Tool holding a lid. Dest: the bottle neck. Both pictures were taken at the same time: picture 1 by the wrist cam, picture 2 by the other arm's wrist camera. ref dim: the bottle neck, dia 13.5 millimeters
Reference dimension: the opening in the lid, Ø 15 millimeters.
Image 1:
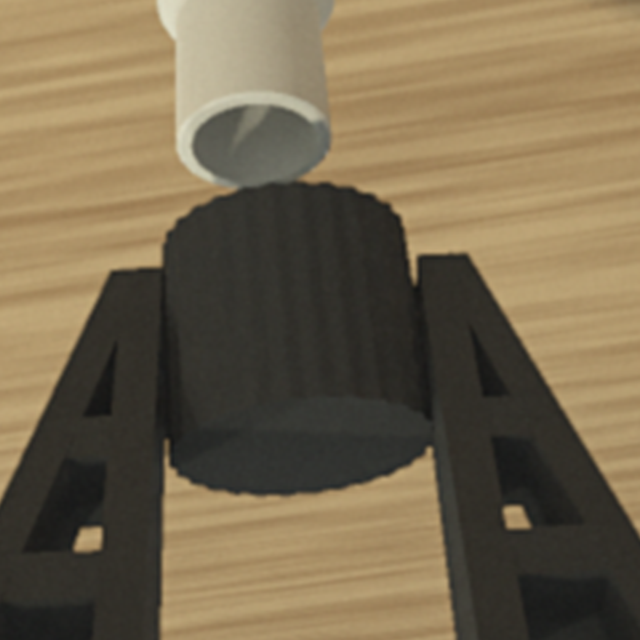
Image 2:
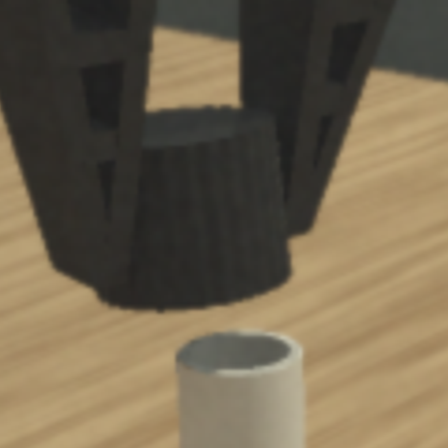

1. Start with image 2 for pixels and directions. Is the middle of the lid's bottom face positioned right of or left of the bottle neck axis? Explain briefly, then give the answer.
Leading end at (195, 283), bottle neck at (239, 351)
Gap along the axis ≈ 7.3 mm
Pushed straight on, it lands at (198, 345)
Its miss has a component of 40.8 px left
Scale that way ≈ 9.44 px/mm
Offset = 40.8 / 9.44 = 4.3 mm
Final answer: left

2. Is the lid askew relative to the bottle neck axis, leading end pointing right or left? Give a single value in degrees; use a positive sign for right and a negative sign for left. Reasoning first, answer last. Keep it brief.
Leading end at (195, 283)
10 mm back along its center line: (183, 195)
If it were straight, that would be at (192, 196)
The difference has a component of 8.1 px left
At about 9.69 px/mm, that's 8.1 / 9.69 = 0.8 mm
Its rear end leans asin(0.8 / 10) = 5° that way, so its leading end points right
Final answer: +5

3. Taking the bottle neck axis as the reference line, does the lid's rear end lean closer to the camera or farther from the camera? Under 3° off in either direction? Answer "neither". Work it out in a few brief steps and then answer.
Leading end at (195, 283)
10 mm back along its center line: (183, 195)
If it were straight, that would be at (192, 196)
The difference has a component of 1.9 px farther from the camera
At about 2.76 px/mm, that's 1.9 / 2.76 = 0.7 mm
Its rear end leans asin(0.7 / 10) = 4° that way, so its leading end points closer to the camera
Final answer: farther

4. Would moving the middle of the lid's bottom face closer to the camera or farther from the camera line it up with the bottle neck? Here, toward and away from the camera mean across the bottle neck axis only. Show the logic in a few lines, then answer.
Image 2: leading end at (195, 283), bottle neck at (239, 351)
Image 1: leading end at (283, 243), bottle neck at (254, 144)
Let g be the gap along the axis, d the offset away from image 2's camera, and s the offset to the right in image 2
s ≈ -4.3 mm
In image 2 it looks 7.5 mm out along the axis: 0.93 g + 0.36 d = 7.5
In image 1 it looks 2.0 mm across the axis (right is positive): -0.63 d - 0.77 s = 2.0
Solving: g = 7.3 mm, d = 2.1 mm
Final answer: closer

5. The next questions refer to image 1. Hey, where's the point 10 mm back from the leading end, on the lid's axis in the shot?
(294, 355)

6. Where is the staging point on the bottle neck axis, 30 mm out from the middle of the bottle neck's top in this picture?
(274, 481)

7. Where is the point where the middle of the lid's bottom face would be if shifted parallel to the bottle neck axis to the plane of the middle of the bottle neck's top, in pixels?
(278, 174)
